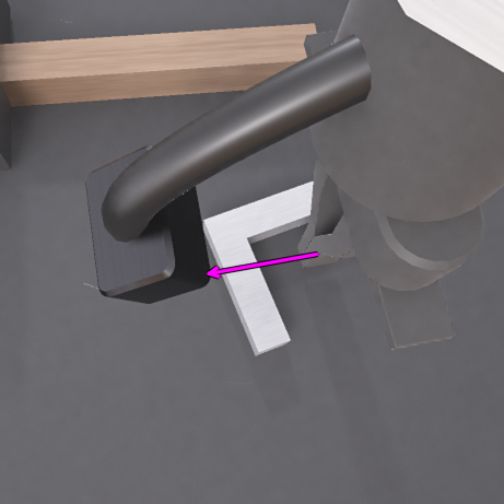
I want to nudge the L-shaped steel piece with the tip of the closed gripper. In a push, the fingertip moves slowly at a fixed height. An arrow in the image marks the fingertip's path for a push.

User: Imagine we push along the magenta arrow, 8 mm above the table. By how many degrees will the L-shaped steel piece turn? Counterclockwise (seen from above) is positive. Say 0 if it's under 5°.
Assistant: -13
